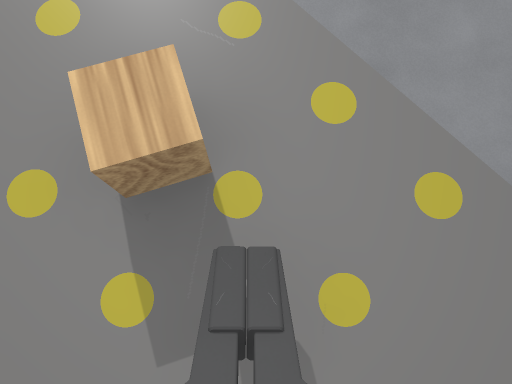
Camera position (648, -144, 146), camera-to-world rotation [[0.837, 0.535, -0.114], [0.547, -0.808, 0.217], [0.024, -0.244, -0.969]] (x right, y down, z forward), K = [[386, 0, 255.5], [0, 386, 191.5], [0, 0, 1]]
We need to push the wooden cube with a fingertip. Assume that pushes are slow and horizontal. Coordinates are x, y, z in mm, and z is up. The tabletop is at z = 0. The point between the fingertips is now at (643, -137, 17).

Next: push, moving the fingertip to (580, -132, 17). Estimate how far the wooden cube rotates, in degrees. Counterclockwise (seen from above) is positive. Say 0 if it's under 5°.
-34

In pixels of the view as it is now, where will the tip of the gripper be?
(106, 150)

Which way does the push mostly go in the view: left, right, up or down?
left

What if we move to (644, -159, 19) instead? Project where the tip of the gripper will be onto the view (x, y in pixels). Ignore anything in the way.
(209, 323)

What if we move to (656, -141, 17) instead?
(272, 296)
